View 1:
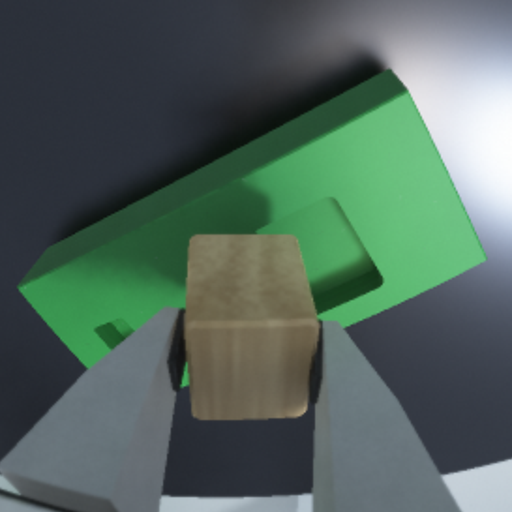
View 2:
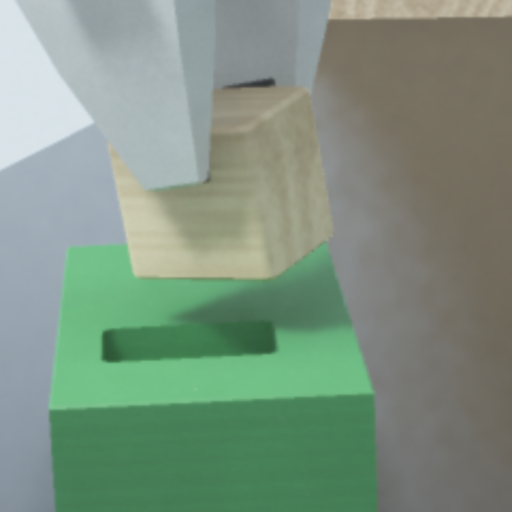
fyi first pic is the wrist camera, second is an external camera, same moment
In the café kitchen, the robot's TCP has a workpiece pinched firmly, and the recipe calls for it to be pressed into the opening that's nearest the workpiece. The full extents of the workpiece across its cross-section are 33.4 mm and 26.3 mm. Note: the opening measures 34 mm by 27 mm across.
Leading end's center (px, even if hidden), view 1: (242, 285)
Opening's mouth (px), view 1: (317, 261)
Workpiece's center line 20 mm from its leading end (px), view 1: (247, 340)
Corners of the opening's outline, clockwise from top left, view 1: (244, 235), (332, 193), (386, 284), (304, 320)
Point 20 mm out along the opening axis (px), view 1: (320, 306)
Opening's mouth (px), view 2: (188, 341)
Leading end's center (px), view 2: (234, 257)
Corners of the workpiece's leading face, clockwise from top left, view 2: (136, 279), (199, 236), (332, 236), (272, 281)
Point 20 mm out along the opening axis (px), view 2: (183, 240)
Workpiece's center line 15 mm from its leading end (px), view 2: (221, 186)
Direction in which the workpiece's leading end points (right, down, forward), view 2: [0.22, 0.91, 0.34]
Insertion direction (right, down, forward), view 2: [0.08, 0.96, 0.27]
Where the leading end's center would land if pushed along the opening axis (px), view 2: (237, 317)
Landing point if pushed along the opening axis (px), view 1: (246, 259)
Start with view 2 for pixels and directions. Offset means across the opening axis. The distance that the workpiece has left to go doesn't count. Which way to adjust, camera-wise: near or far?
Near.
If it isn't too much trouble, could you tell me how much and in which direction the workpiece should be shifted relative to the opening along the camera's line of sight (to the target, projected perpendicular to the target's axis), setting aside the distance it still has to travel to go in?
17.1 mm toward the camera
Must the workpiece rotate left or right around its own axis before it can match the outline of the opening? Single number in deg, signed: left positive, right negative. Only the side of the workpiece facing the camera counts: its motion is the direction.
-33
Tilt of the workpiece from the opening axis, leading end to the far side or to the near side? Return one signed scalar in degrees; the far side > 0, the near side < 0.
5
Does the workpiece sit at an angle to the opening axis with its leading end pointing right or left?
Right
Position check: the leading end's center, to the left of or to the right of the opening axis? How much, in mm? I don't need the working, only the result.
9.8 mm right
